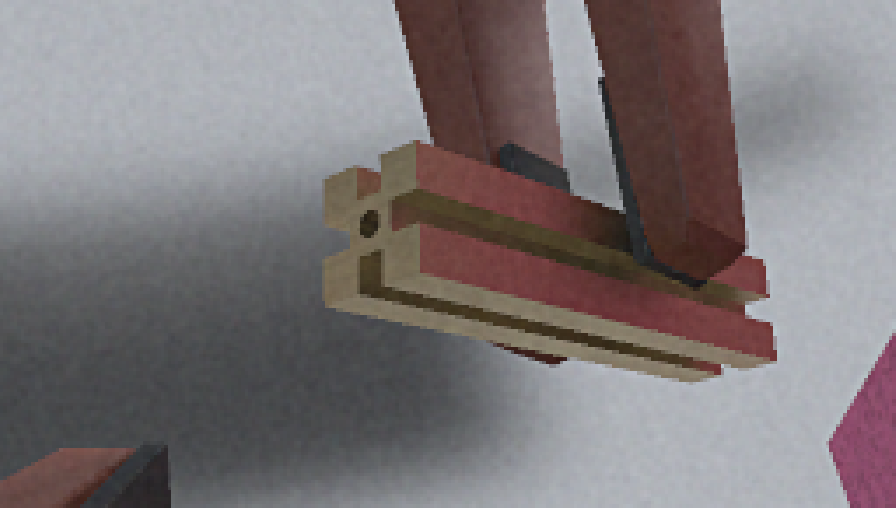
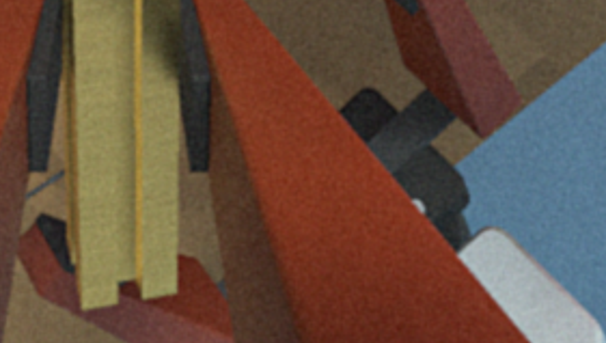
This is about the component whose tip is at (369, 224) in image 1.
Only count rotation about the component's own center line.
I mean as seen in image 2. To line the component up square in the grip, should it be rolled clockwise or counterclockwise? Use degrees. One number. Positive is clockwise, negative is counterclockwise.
12.0
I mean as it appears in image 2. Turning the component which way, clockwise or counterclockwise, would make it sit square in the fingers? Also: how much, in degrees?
12.0 deg clockwise
